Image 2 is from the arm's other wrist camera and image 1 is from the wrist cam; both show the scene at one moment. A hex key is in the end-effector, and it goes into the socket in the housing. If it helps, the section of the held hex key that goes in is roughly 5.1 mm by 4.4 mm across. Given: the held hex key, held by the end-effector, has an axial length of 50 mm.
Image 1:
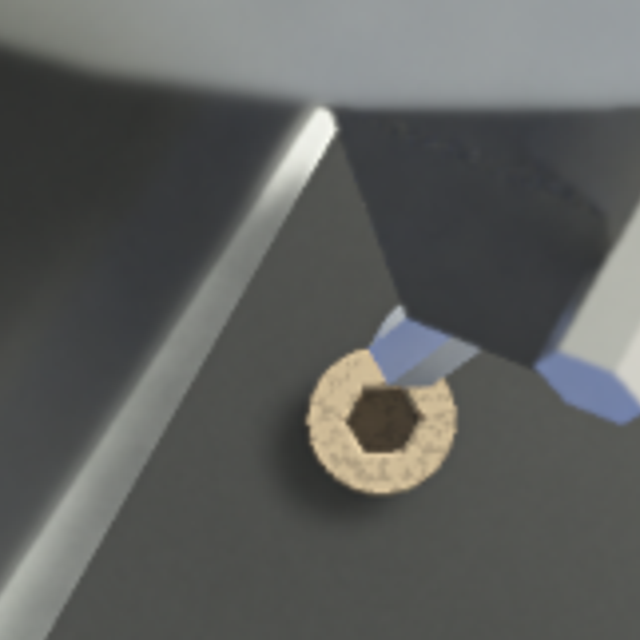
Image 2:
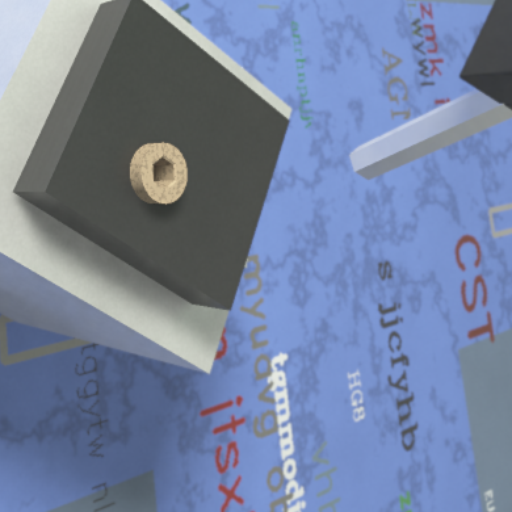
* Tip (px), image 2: [361, 164]
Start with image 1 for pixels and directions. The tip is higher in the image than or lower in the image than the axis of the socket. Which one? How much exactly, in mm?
0 mm
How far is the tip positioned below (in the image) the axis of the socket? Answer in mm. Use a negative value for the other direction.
0
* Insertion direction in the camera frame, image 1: [-0.16, 0.14, 0.98]
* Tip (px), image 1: [406, 353]
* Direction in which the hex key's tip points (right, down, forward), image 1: [-0.43, 0.27, 0.86]
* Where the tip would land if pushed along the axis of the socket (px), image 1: [387, 414]
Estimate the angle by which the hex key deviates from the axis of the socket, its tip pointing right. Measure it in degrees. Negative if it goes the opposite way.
-16.6
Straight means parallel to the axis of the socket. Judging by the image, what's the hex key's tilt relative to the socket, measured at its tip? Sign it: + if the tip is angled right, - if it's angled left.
-16.6°
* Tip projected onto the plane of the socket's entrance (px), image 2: [163, 170]
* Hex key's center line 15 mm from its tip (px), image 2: [441, 127]
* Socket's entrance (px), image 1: [382, 419]
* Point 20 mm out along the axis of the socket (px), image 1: [389, 396]
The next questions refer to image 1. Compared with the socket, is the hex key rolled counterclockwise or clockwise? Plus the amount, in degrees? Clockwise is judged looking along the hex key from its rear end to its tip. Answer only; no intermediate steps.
Clockwise, 2.7 degrees
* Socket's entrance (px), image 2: [164, 173]
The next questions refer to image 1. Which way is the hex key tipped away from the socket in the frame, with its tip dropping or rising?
dropping
